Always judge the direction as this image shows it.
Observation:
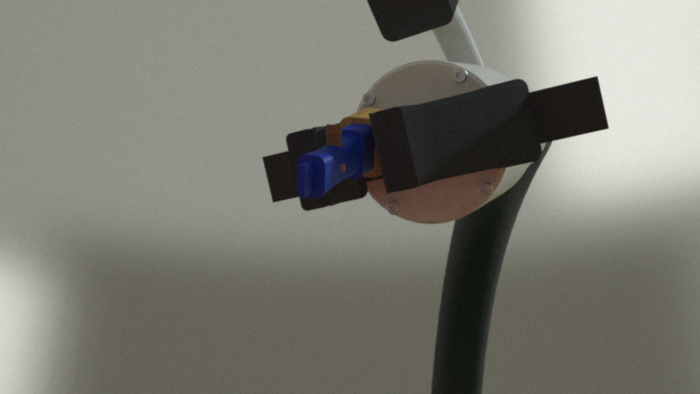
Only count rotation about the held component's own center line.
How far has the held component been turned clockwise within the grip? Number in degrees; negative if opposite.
18

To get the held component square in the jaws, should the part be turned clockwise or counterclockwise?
counterclockwise
